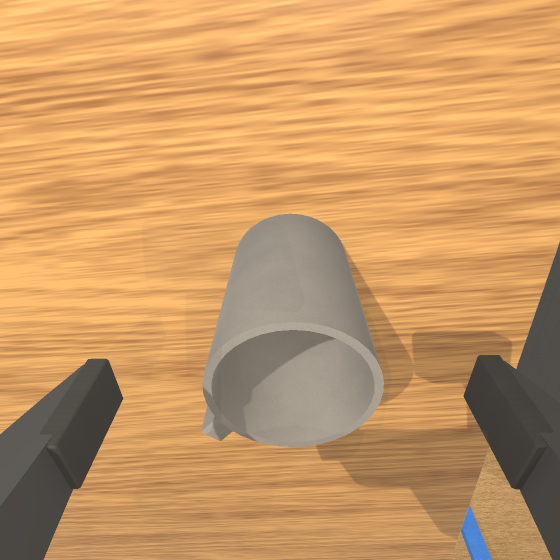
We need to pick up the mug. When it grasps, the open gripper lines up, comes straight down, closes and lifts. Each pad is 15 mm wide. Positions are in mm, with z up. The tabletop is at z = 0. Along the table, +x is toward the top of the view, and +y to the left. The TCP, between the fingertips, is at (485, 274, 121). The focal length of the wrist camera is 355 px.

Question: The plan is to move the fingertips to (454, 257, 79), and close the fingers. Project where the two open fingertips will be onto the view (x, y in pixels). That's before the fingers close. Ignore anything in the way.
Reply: (207, 357) and (445, 354)

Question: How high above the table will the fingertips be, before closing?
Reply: 79 mm

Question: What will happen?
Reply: It's held firmly, and lifts cleanly.

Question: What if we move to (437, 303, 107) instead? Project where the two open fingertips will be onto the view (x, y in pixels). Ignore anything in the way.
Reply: (87, 433) and (346, 432)

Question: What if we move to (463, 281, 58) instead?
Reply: (164, 311) and (383, 308)
